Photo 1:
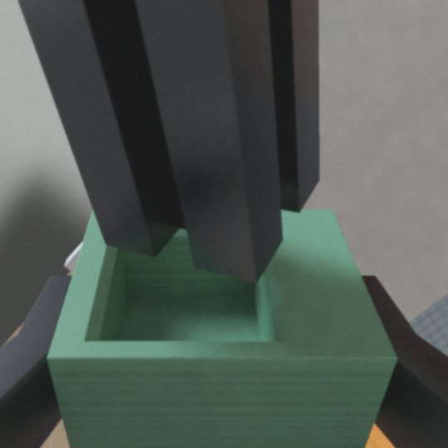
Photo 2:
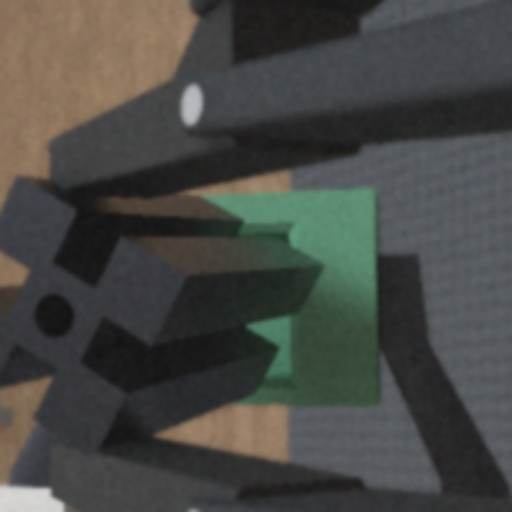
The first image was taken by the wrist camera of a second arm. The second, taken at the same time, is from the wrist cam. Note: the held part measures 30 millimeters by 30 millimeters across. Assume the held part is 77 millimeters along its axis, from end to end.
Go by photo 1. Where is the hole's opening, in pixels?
(189, 274)

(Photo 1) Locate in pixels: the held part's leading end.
(215, 211)

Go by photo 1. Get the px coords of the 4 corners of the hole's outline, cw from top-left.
(119, 229), (260, 229), (281, 333), (97, 333)

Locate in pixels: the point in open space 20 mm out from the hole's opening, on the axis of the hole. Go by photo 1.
(189, 186)

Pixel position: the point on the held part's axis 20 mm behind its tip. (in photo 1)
(198, 112)

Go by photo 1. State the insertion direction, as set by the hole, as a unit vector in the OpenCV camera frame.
[0.00, 0.81, 0.58]

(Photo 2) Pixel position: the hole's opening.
(215, 306)

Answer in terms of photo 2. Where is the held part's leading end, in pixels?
(227, 293)

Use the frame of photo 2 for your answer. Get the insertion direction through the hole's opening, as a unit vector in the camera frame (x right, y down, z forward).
[0.27, 0.02, 0.96]

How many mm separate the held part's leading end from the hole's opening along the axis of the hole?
13 mm

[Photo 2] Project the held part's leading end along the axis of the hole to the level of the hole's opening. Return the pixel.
(237, 295)

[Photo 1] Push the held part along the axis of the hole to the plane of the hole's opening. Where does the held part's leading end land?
(213, 266)

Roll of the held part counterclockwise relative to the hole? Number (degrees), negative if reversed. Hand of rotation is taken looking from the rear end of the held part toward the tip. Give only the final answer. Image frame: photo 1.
-30

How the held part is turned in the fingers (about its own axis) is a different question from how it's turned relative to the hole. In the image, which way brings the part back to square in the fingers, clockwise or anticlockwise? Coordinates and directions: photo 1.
anticlockwise

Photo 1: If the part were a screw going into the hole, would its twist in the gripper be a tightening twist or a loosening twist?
It would be a tightening twist of 30 degrees.

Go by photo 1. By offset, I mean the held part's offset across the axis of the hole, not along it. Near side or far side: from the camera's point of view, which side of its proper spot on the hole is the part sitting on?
Far side

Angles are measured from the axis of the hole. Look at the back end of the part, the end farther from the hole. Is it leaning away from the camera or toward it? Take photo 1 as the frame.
Toward it

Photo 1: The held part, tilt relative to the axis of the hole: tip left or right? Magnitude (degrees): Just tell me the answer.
9° right

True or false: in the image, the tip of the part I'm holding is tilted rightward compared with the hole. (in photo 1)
True

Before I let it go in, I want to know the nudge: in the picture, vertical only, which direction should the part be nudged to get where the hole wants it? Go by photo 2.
Down

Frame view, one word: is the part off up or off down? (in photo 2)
up
